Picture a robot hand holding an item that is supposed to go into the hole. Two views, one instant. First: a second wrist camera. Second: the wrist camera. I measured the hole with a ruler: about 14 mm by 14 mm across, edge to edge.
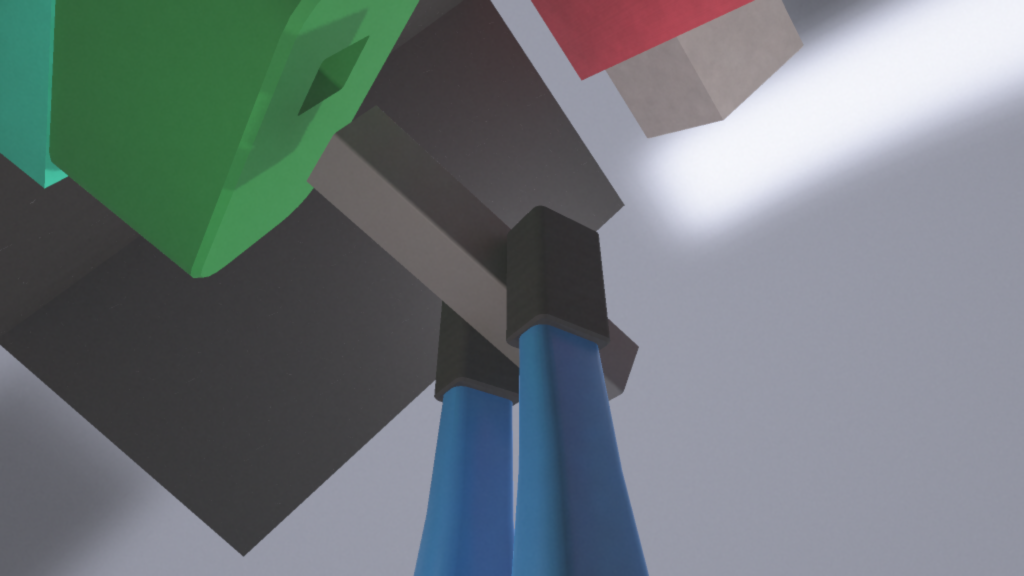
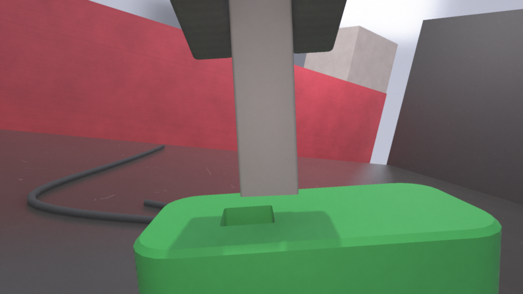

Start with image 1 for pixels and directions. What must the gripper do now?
Turn the item 2 degrees counterclockwise, as seen from its back end. Shift the item 8 mm up in the image. Then guide it straight in.
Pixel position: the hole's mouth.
(333, 75)
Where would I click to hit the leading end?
(341, 143)
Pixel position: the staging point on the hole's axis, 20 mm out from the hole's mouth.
(419, 153)
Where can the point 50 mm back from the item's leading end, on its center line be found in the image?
(544, 324)
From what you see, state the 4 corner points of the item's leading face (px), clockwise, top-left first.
(334, 133), (377, 104), (348, 151), (305, 182)
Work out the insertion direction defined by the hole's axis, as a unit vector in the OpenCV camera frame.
[-0.74, -0.66, -0.14]
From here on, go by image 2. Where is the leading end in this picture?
(269, 188)
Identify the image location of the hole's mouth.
(247, 214)
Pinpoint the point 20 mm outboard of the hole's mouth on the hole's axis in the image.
(242, 142)
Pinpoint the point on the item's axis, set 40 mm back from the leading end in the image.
(261, 22)
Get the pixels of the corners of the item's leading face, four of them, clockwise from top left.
(244, 182), (293, 180), (298, 194), (240, 197)
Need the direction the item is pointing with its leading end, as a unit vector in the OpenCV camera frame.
[0.05, 0.99, 0.14]
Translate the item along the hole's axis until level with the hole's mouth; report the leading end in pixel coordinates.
(271, 220)
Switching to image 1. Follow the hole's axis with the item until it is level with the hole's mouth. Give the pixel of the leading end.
(304, 109)
